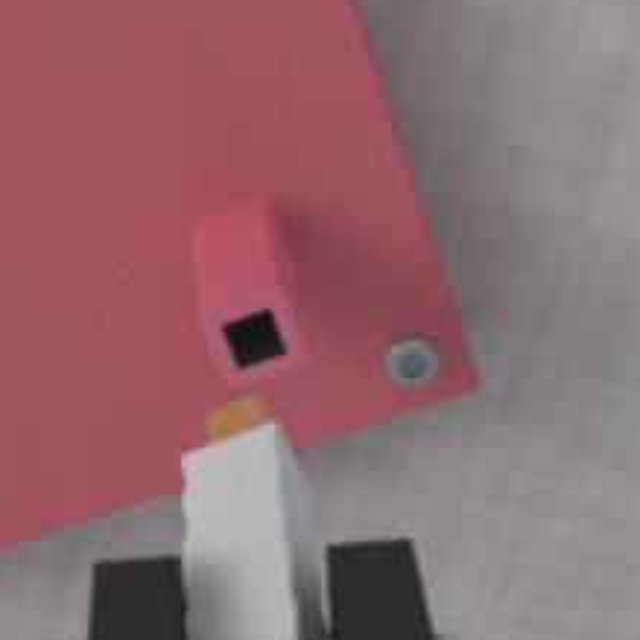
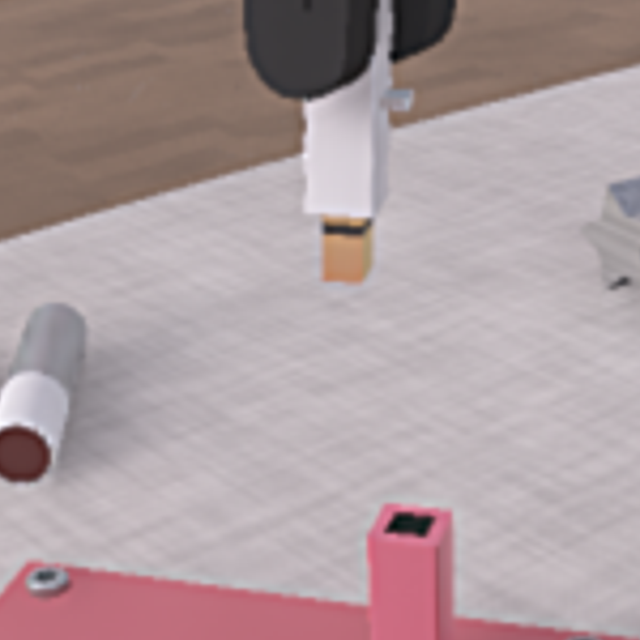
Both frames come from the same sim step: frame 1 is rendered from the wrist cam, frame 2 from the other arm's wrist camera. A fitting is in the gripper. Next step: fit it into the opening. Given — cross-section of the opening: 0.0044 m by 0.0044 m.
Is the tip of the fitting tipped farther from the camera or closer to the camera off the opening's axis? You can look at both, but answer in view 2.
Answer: Farther

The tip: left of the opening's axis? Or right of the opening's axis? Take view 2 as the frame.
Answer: Left

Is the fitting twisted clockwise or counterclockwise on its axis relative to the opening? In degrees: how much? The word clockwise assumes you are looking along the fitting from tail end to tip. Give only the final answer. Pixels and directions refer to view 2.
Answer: Counterclockwise, 3°

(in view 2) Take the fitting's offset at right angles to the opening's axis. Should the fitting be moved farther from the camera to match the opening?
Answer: No

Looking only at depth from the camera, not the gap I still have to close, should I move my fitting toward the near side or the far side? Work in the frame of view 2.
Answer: Toward the near side.

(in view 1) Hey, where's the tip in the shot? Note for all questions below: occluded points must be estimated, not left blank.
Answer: x=243, y=424

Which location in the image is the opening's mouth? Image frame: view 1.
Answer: x=254, y=339

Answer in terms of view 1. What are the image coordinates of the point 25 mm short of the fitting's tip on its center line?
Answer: x=259, y=633

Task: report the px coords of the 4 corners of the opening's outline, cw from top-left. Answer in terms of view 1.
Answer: x=219, y=324, x=270, y=307, x=288, y=353, x=238, y=370

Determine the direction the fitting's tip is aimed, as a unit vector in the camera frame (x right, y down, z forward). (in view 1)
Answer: [-0.07, -0.57, 0.82]

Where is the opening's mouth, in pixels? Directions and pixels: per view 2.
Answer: x=410, y=524

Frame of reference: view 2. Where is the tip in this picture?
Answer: x=347, y=274

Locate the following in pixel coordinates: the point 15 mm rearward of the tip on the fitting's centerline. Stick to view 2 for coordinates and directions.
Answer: x=348, y=120

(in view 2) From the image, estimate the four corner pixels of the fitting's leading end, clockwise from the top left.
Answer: x=332, y=265, x=372, y=268, x=362, y=285, x=322, y=281

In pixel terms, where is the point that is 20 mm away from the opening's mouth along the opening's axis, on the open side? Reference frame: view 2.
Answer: x=406, y=338

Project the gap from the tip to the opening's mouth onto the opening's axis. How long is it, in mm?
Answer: 26 mm

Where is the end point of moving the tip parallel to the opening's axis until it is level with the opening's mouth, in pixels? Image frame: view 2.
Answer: x=356, y=518

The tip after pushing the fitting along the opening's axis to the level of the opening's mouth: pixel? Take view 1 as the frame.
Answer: x=230, y=280

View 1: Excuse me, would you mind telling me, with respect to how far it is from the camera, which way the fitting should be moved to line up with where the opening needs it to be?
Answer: Farther from the camera
